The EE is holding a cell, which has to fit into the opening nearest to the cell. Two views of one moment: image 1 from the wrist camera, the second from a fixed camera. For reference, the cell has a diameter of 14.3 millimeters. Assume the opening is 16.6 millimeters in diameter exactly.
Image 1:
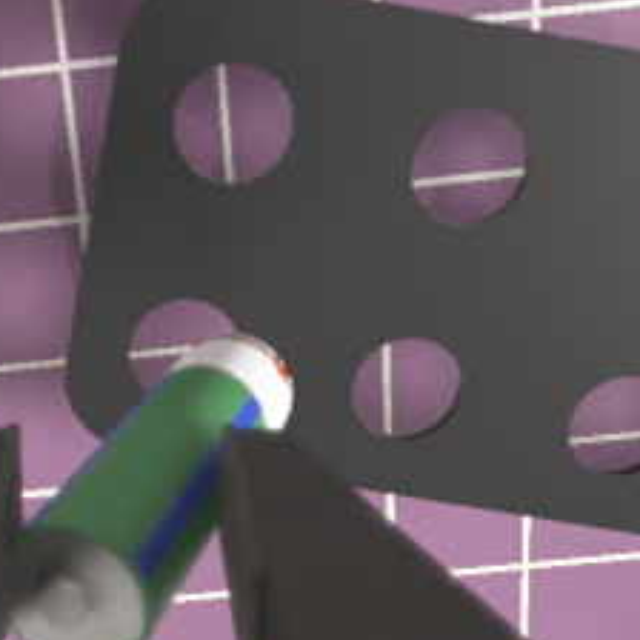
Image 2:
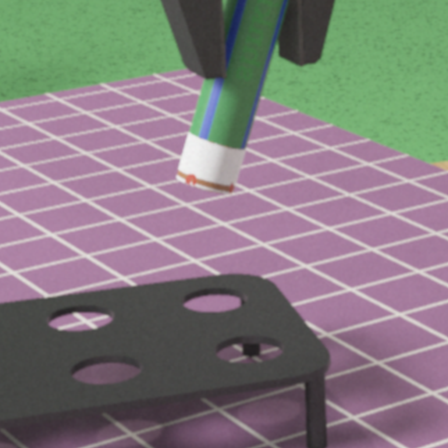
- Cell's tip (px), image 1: (233, 388)
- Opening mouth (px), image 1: (185, 353)
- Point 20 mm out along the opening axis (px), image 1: (193, 403)
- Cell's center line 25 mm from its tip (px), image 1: (167, 475)
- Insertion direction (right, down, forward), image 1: [0.00, -0.36, 0.93]
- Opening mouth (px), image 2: (214, 299)
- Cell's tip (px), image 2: (204, 186)
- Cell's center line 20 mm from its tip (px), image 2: (227, 107)
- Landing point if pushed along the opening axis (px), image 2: (211, 311)
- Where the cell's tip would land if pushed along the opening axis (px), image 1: (213, 307)
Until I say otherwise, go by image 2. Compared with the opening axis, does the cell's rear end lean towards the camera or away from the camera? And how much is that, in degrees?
9.3 degrees away
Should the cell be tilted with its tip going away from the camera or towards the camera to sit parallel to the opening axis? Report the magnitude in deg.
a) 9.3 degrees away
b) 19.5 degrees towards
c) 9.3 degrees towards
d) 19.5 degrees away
a
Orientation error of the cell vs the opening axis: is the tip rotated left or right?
Left
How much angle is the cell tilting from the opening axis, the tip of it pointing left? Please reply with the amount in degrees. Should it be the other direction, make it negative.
18.7
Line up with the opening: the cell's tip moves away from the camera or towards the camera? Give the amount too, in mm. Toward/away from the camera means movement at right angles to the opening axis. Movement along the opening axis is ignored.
8 mm away
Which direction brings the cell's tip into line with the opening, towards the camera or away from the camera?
Away
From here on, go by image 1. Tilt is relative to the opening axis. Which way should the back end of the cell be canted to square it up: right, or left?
It should be canted right.
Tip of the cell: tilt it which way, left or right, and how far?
20.6° to the left
